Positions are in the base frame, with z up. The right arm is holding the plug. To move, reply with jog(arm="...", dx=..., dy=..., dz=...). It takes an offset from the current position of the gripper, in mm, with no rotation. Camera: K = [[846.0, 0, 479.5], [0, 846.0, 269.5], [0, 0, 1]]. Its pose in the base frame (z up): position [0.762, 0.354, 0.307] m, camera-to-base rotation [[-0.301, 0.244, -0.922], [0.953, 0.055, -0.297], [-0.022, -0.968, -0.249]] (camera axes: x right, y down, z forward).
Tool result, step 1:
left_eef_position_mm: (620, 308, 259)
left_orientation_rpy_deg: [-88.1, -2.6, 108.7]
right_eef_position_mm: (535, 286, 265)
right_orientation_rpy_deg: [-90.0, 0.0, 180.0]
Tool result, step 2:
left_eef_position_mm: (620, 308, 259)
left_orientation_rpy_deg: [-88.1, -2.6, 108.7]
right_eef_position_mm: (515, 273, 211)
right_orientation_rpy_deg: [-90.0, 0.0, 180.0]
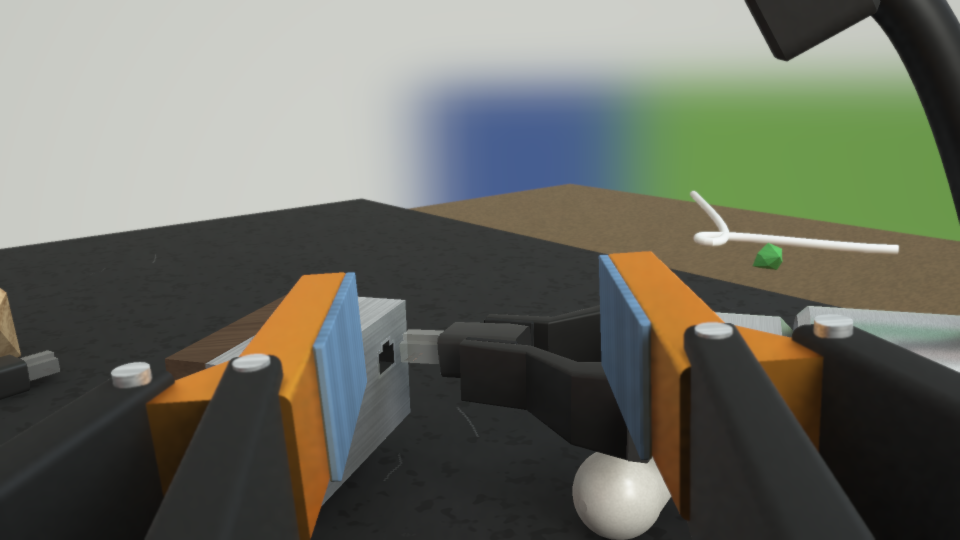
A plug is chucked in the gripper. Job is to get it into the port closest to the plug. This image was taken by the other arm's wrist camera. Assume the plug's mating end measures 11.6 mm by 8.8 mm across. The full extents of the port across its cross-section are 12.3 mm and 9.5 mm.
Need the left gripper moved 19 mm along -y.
jog(arm="left", dx=0, dy=-19, dz=0)
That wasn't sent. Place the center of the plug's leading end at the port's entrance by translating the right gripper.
jog(arm="right", dx=0, dy=-8, dz=-5)
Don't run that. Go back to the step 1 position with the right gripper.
jog(arm="right", dx=20, dy=13, dz=54)
